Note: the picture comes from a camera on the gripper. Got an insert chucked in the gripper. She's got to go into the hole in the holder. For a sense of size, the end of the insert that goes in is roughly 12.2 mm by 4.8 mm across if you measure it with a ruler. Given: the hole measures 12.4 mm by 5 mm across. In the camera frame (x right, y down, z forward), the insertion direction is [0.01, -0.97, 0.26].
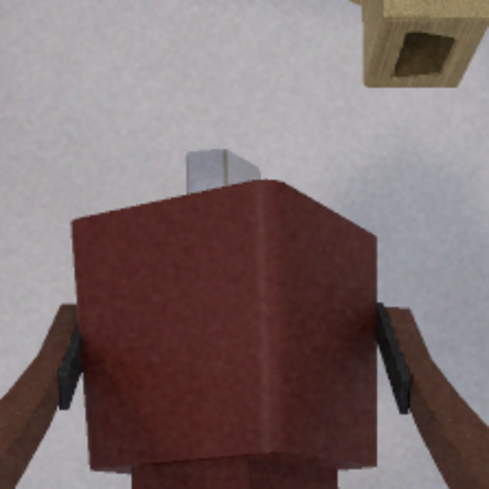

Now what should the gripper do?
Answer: Swing the insert's tail end 3 degrees left, pivoting on its tip. Roll it 29 degrees clockwise, as seen from its tail end. Shift the insert 22.1 mm right and 21.3 mm towards the camera. Then push it straight in.

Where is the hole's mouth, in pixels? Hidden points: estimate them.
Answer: (423,57)

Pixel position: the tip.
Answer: (226,162)

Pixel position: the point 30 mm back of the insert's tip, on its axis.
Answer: (236,409)

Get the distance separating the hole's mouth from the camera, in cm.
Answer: 12.4 cm

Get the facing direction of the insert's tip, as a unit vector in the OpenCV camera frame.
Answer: [-0.04, -0.96, 0.29]

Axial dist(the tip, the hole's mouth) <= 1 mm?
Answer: no

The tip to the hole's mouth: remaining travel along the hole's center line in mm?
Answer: 4.4 mm

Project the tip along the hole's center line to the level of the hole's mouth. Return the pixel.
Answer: (227,128)

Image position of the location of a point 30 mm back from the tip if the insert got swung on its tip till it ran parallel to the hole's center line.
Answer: (223,411)

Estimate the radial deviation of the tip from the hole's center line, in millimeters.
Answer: 30.7 mm
